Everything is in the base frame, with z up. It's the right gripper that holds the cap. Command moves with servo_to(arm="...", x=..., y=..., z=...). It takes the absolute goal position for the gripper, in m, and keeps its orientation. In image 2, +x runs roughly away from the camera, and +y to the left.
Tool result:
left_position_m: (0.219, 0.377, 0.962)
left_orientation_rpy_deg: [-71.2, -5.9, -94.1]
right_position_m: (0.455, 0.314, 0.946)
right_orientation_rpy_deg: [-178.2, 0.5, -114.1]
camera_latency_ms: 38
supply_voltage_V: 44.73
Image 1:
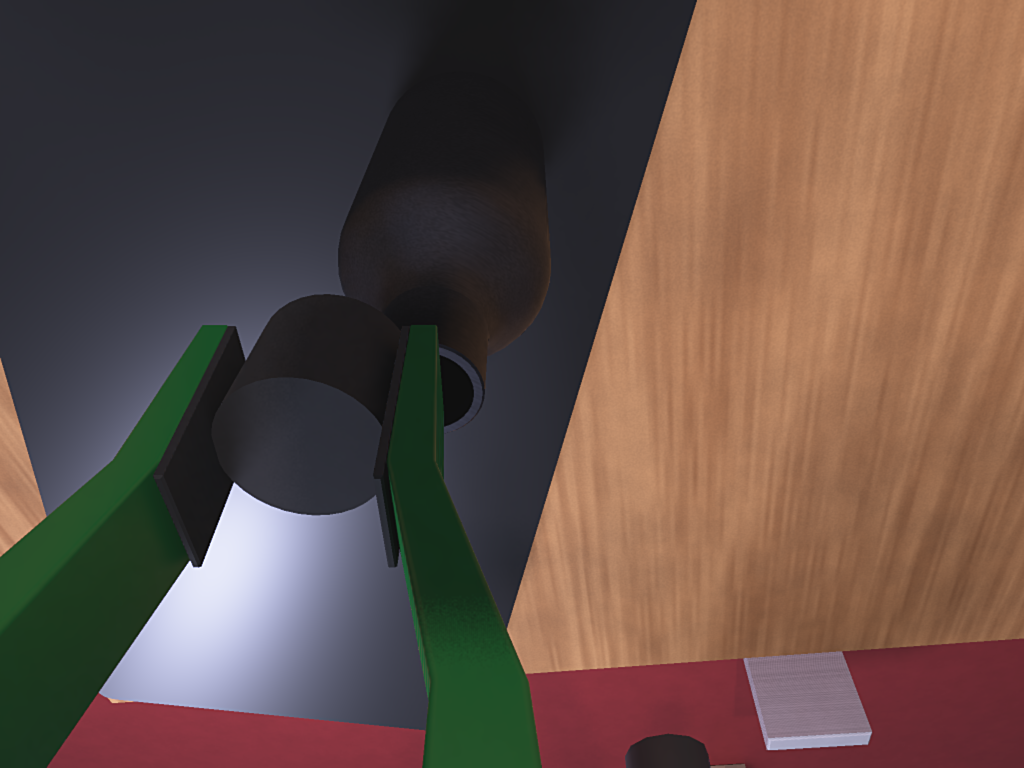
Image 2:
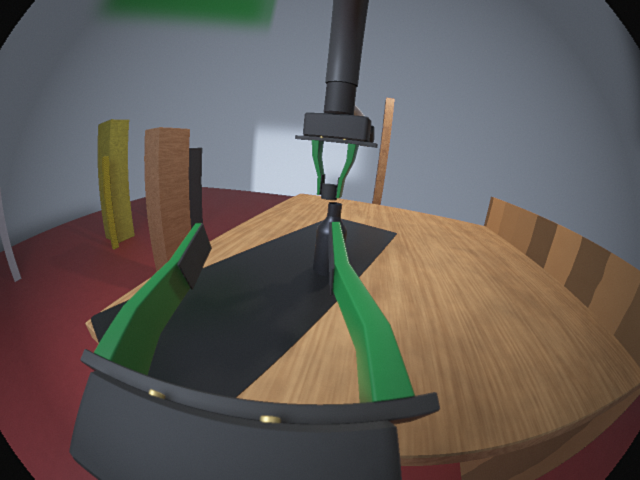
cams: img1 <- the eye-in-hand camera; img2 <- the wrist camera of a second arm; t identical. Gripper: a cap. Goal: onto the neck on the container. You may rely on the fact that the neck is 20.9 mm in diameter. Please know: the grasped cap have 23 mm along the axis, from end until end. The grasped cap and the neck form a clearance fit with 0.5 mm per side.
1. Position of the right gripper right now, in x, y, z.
(0.455, 0.314, 0.946)
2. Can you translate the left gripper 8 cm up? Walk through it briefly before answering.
Now at (0.219, 0.377, 0.962)
Move by (0.000, 0.000, 0.080)
x: 0.219 + 0.000 = 0.219
y: 0.377 + 0.000 = 0.377
z: 0.962 + 0.080 = 1.042
Answer: servo_to(arm="left", x=0.219, y=0.377, z=1.042)
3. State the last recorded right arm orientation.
[-178.2, 0.5, -114.1]
